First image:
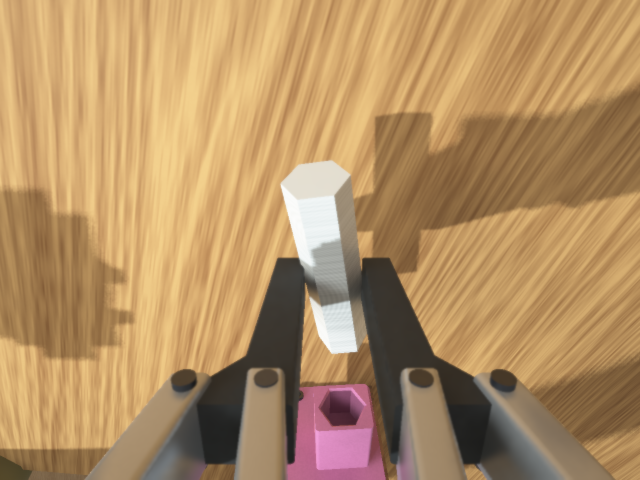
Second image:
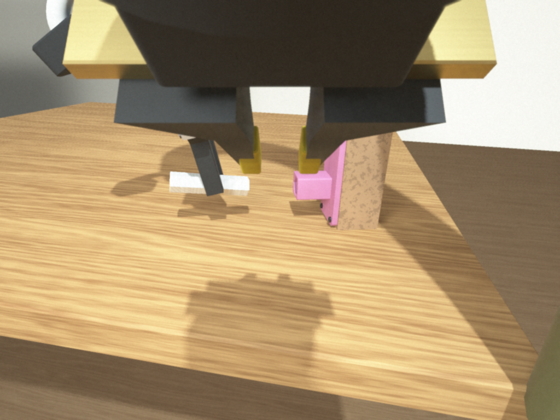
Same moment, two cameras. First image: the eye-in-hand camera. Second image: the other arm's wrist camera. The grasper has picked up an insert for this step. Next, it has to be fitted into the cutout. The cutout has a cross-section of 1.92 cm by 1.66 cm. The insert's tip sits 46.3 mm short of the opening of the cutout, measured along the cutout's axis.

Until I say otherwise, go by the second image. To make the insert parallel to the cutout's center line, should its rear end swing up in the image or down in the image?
Down
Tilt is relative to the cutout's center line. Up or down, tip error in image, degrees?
Down 4°
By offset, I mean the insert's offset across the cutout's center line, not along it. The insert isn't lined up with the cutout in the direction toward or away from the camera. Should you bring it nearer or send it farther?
Farther
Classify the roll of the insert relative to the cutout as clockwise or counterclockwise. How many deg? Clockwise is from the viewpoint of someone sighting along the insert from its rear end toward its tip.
Clockwise, 3°
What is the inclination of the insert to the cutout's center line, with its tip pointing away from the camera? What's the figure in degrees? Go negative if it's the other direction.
+10
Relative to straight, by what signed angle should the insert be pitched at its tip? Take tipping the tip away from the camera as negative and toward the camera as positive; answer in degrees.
+10°
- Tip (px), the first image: (343, 333)
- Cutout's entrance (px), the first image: (342, 406)
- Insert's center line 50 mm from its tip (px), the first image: (325, 234)
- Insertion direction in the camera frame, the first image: [0.01, 0.82, 0.58]
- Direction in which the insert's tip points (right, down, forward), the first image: [0.14, 0.72, 0.68]
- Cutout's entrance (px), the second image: (295, 185)
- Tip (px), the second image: (247, 186)
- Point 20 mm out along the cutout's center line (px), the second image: (274, 185)
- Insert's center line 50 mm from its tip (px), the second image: (192, 183)
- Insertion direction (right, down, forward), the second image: [0.99, -0.03, 0.14]
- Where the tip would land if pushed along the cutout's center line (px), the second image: (295, 185)
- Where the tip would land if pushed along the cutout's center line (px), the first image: (340, 407)
